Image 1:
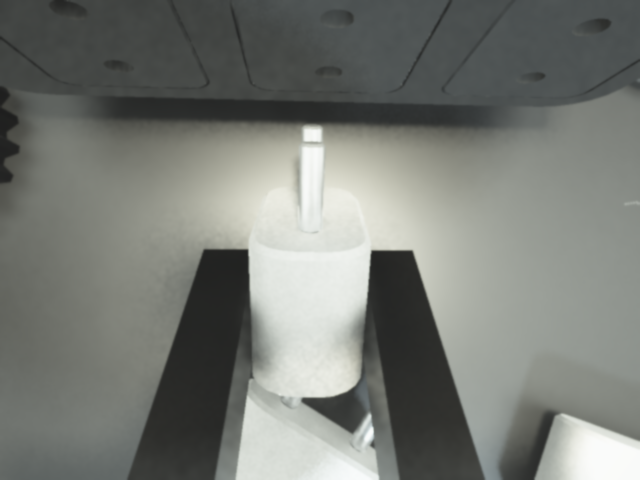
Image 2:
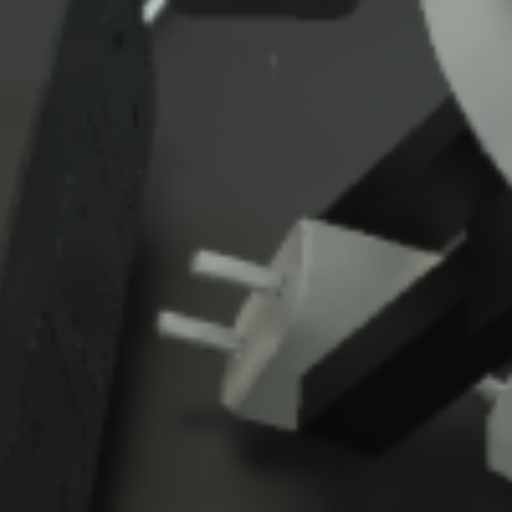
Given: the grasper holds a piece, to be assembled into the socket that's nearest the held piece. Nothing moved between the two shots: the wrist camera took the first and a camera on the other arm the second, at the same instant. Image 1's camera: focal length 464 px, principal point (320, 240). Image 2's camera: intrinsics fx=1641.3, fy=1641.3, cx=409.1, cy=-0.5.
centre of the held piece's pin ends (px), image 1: (312, 133)
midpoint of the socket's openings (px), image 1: (332, 48)
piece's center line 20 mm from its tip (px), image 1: (310, 234)
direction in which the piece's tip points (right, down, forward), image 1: [0.03, -0.93, -0.37]
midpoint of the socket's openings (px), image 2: (92, 254)
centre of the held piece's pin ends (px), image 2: (173, 292)
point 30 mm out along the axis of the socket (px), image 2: (273, 252)
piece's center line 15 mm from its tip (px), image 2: (258, 315)
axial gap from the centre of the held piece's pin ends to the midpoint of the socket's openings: 13 mm
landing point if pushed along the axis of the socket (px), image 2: (96, 293)
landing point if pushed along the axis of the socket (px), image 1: (313, 64)
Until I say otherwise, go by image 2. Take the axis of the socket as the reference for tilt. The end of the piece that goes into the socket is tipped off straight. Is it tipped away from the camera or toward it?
toward
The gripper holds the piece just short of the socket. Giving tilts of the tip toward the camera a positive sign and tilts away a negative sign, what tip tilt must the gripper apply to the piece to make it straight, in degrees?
-21°
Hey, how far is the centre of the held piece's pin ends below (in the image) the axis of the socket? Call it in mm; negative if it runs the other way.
+6
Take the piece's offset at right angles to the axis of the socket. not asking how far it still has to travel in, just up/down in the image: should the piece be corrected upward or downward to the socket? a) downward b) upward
b
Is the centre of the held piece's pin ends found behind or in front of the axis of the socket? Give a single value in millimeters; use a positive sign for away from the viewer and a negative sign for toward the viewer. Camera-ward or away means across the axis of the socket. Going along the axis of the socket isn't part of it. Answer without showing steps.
+3
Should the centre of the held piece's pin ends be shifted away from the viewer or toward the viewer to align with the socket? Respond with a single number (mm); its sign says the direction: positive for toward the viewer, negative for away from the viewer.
+3
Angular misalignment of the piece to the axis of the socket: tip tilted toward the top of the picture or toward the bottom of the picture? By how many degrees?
up, 16 degrees
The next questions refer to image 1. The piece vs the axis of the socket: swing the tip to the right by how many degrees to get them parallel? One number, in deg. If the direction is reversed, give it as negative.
-1
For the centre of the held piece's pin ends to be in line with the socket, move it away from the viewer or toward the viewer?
toward
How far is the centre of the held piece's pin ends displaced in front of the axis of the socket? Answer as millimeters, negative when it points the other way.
-6
